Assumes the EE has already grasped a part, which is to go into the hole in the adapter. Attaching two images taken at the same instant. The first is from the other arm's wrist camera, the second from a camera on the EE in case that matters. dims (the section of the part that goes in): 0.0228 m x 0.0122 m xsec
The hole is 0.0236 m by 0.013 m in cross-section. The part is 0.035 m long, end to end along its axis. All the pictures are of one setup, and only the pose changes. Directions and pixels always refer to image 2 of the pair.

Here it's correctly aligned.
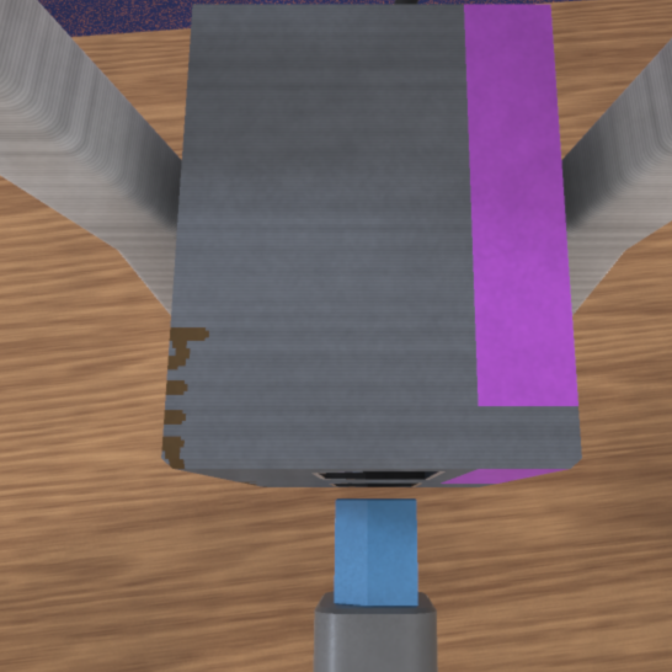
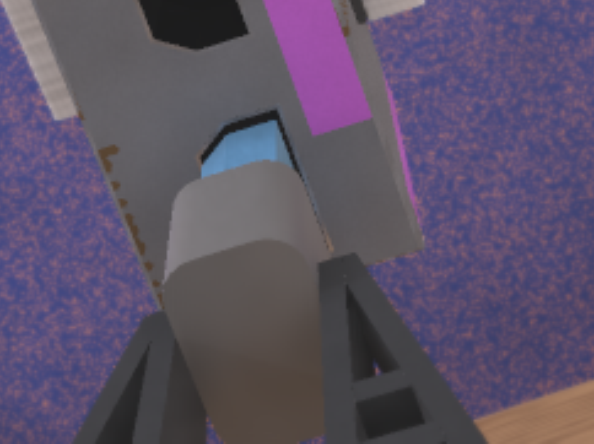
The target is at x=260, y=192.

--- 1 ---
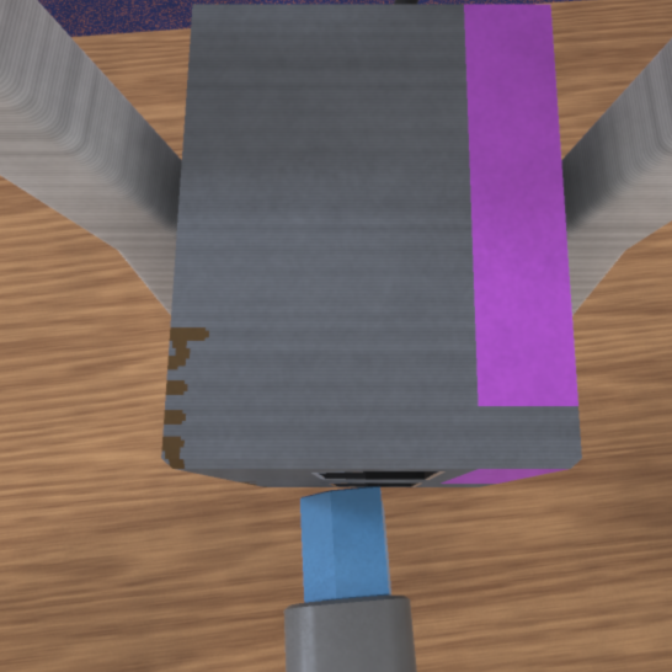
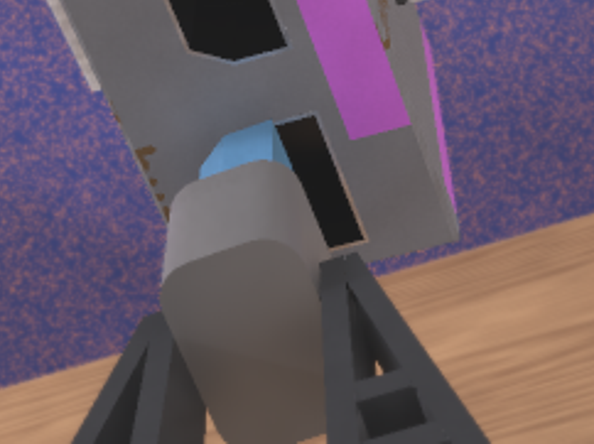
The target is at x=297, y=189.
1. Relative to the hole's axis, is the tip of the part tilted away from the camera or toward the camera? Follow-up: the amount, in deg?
away, 10°
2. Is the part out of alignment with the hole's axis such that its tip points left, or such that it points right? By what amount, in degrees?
left, 1°
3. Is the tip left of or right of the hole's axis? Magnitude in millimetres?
left, 5.3 mm
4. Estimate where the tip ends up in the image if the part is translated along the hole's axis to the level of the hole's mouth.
x=261, y=187

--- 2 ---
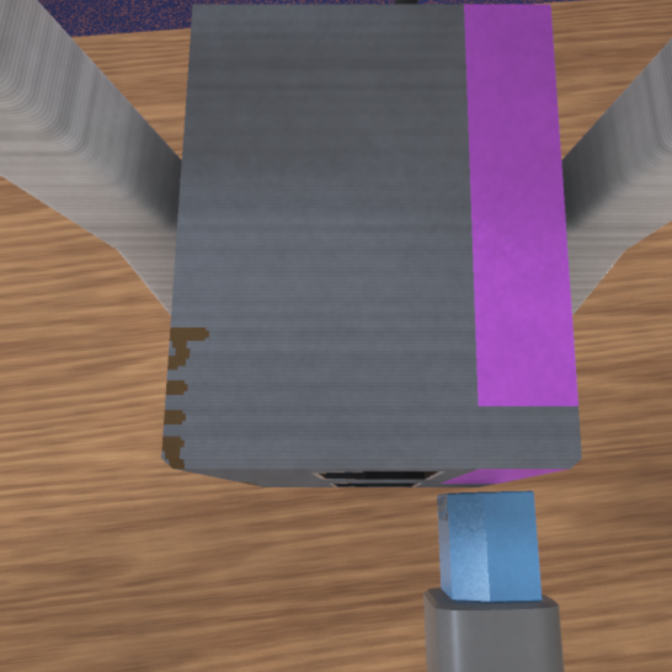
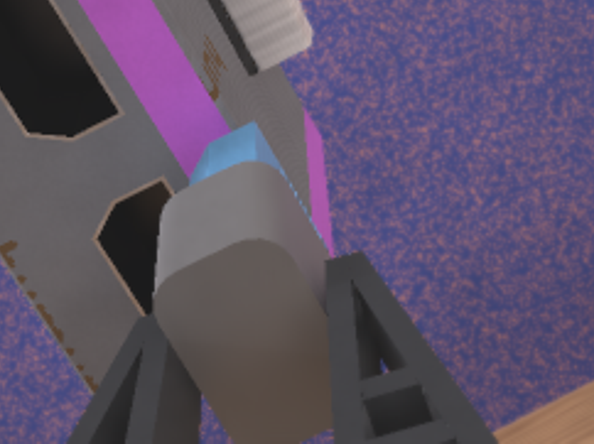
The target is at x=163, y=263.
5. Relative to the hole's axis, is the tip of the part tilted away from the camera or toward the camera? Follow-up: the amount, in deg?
away, 1°
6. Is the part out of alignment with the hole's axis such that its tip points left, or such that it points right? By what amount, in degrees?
left, 1°
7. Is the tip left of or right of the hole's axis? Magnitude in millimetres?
right, 12.5 mm
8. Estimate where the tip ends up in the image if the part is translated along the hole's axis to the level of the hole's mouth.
x=254, y=198

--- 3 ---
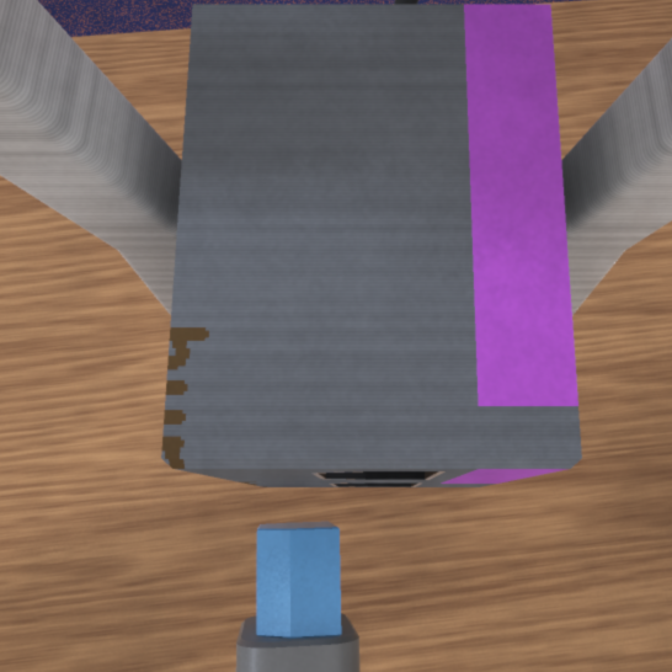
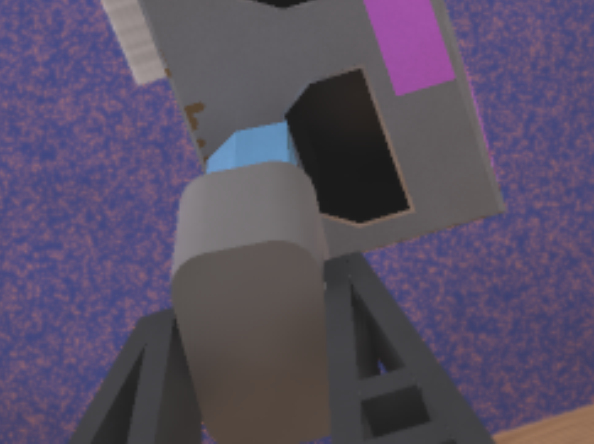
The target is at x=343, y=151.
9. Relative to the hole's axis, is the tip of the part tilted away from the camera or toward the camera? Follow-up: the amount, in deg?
toward, 1°
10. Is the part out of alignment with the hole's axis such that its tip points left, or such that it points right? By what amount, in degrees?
left, 2°
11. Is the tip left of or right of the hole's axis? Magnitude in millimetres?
left, 11.9 mm
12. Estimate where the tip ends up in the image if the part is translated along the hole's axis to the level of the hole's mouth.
x=262, y=179

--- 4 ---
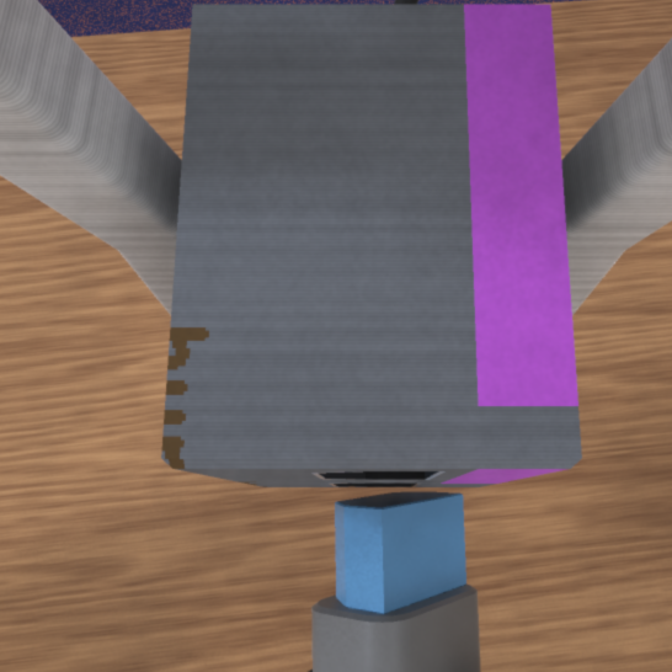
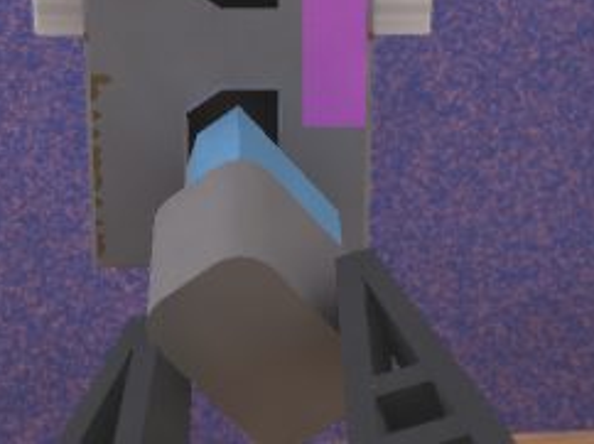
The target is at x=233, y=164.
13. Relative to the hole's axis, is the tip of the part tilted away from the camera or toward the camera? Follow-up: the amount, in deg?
toward, 7°
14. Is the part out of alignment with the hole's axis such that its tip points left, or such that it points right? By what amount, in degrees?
left, 2°
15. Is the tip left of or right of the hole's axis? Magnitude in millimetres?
right, 3.2 mm
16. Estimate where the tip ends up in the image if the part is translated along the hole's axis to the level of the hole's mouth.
x=255, y=174
